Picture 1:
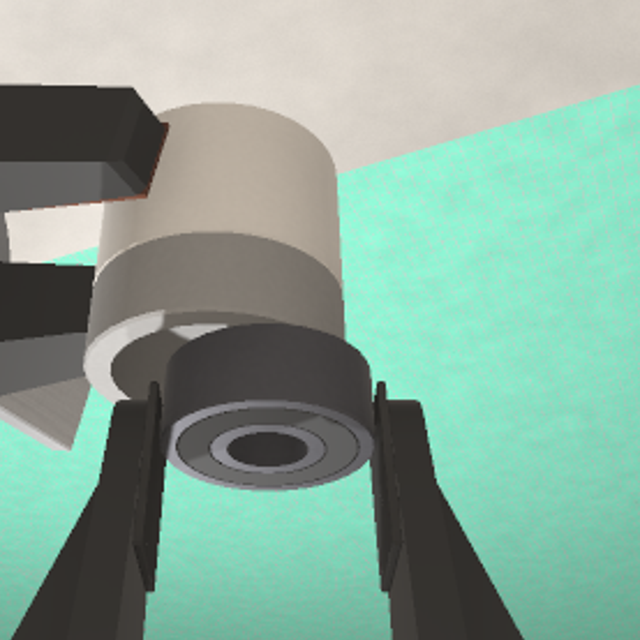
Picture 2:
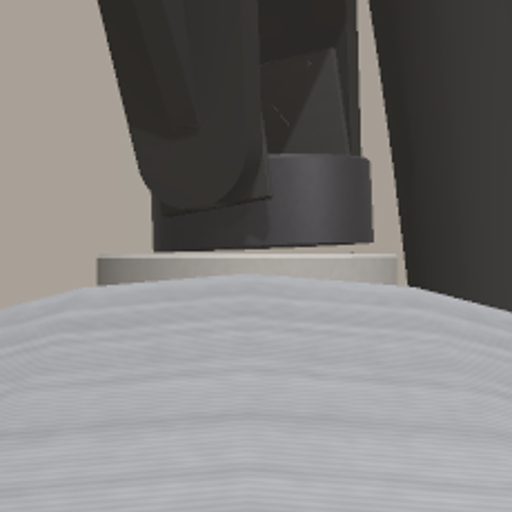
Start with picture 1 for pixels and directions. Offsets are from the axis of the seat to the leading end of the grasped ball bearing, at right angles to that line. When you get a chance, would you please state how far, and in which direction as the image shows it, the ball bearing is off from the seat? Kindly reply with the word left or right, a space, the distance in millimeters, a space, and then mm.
right 6.4 mm

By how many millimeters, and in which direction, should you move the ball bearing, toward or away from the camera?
1.2 mm away from the camera

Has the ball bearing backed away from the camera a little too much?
No

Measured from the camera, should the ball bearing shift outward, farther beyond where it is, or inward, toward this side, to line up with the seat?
Outward

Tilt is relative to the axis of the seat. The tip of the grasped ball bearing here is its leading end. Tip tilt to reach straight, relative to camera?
2° toward the camera.
